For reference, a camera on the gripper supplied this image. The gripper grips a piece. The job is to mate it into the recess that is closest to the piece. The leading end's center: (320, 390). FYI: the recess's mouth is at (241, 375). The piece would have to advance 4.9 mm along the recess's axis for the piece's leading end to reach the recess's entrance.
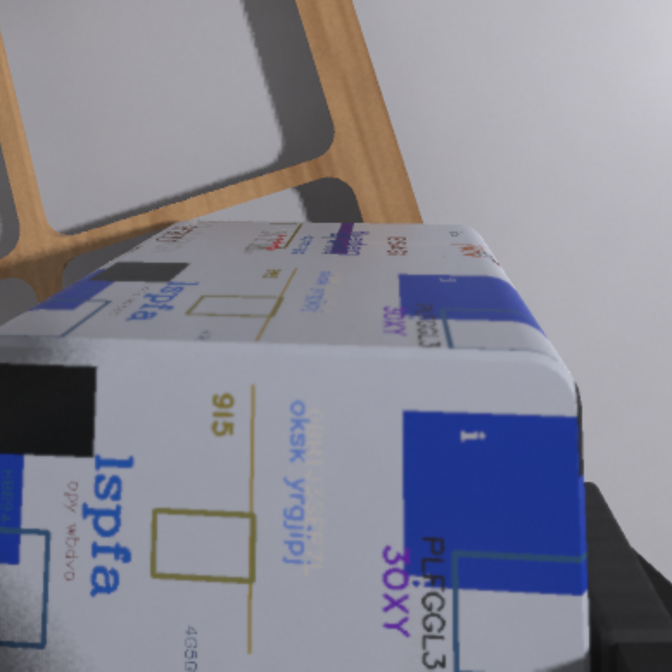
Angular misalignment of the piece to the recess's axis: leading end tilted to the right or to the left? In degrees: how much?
right, 1°
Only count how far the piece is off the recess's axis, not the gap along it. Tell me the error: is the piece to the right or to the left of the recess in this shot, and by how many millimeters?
To the right, 14.6 millimeters
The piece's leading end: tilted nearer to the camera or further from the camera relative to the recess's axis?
nearer
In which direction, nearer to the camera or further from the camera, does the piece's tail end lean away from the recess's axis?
further
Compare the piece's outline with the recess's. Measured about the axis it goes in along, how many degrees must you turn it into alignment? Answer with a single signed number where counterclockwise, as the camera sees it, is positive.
+18 degrees
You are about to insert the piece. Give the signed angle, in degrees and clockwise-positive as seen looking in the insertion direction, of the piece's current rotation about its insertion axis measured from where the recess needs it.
+18°
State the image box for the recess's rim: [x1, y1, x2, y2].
[49, 169, 447, 595]
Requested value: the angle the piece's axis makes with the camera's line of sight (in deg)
27°
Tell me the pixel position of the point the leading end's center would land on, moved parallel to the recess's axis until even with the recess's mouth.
(322, 377)
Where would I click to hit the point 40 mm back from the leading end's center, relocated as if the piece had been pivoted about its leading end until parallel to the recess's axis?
(285, 570)
